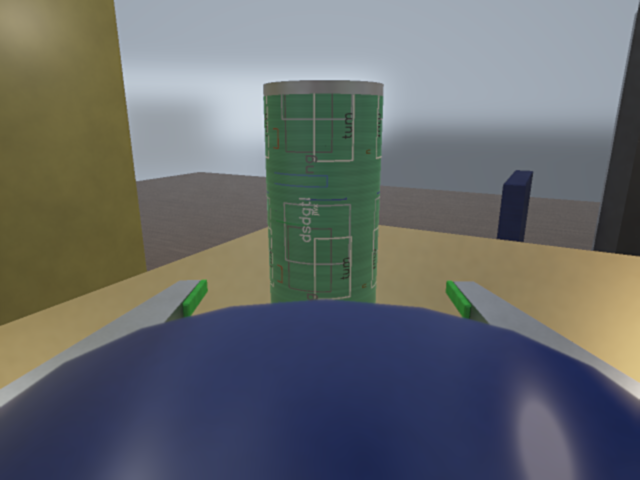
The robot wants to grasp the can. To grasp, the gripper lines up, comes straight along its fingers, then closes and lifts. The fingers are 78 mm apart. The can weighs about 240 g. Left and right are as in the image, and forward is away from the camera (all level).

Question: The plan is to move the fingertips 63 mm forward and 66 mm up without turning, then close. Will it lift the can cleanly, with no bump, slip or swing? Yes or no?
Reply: Yes

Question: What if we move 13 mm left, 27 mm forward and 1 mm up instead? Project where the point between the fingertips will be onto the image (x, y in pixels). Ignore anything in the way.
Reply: [292, 256]

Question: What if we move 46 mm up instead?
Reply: [326, 140]

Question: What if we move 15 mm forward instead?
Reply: [325, 270]

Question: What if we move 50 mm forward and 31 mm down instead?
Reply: [324, 306]
